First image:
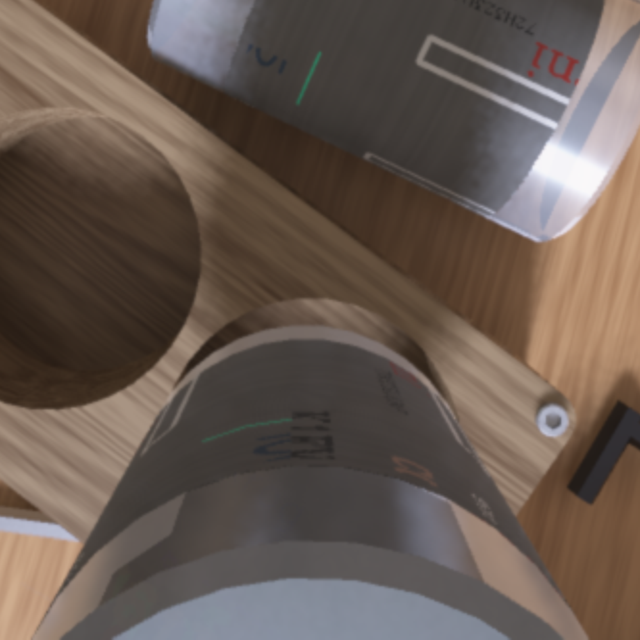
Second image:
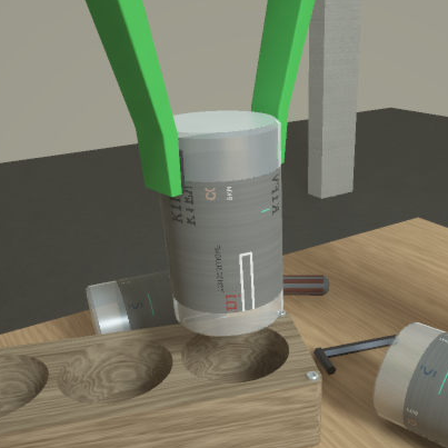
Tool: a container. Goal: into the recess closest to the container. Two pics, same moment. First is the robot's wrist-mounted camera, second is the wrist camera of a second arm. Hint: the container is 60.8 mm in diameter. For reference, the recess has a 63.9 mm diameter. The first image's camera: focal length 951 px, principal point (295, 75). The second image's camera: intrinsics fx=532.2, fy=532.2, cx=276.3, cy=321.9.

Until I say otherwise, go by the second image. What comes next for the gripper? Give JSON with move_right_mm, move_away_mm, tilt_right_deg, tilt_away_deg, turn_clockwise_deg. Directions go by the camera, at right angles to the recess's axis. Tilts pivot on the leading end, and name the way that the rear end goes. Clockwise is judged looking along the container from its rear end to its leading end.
{"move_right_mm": 1.5, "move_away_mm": 0.3, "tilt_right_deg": 0, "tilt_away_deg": 0, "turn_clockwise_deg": 0}
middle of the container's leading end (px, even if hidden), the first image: (305, 494)
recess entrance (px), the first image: (310, 453)
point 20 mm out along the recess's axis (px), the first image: (311, 485)
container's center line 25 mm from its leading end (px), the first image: (306, 551)
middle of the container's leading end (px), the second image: (229, 310)
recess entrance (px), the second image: (235, 350)
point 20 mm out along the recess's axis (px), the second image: (233, 321)
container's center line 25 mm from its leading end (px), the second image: (226, 270)
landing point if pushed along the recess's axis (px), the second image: (232, 351)
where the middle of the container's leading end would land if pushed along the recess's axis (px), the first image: (304, 449)

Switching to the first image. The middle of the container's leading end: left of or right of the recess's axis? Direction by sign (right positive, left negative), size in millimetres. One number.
-1

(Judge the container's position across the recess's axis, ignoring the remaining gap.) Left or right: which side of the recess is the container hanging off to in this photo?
left
